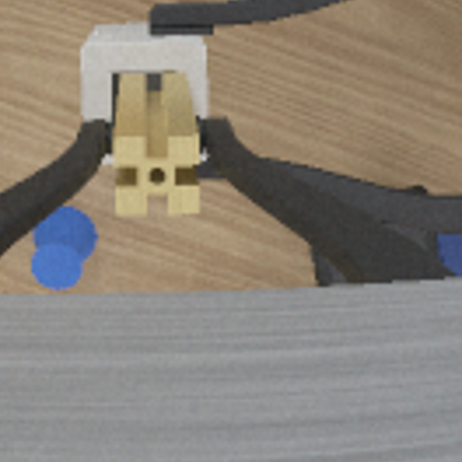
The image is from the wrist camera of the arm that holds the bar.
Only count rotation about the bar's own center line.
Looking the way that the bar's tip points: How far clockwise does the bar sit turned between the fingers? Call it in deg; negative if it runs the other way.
0.0
